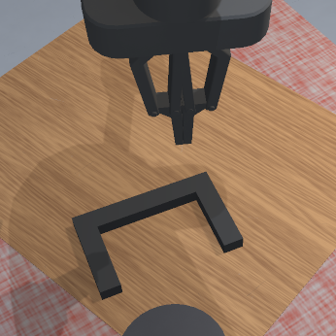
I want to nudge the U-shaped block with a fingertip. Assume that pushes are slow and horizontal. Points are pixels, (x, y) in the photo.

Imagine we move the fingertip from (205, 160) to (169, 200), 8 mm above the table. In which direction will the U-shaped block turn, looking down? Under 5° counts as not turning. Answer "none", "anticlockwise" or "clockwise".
clockwise
